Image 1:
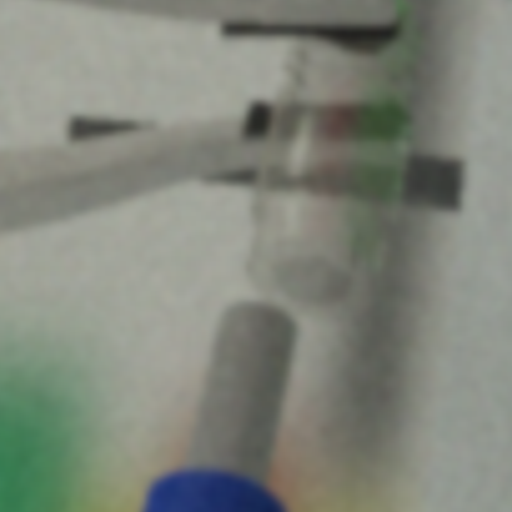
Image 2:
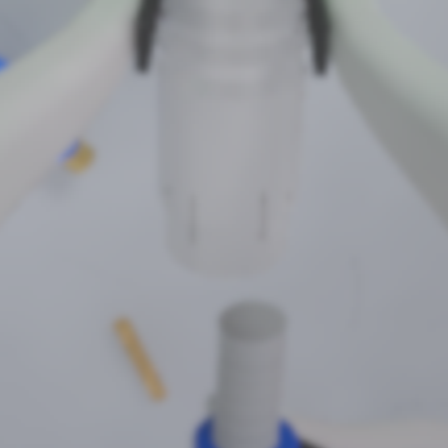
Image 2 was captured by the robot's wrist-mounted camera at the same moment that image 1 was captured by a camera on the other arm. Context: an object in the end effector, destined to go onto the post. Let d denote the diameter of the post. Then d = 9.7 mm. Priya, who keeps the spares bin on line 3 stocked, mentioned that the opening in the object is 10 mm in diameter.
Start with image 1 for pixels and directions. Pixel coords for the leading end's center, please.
(311, 280)
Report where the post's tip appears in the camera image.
(259, 325)
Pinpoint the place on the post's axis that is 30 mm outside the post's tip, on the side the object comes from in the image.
(297, 146)
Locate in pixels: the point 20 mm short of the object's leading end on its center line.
(332, 166)
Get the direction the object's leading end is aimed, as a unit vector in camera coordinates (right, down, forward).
[-0.21, 0.76, -0.61]
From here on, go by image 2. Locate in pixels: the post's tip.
(252, 321)
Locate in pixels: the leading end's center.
(226, 245)
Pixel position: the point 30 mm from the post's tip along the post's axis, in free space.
(262, 143)
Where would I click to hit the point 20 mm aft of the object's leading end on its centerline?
(230, 124)
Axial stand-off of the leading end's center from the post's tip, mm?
10.4 mm
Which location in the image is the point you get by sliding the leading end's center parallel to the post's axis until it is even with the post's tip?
(223, 302)
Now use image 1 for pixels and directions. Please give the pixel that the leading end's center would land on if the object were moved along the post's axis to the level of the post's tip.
(298, 347)
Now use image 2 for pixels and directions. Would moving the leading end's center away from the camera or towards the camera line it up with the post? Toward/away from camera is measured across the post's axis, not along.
towards
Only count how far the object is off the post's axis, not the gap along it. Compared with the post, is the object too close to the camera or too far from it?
Too far
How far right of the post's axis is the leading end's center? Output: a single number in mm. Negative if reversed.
-4.2
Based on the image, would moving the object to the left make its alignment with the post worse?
Yes
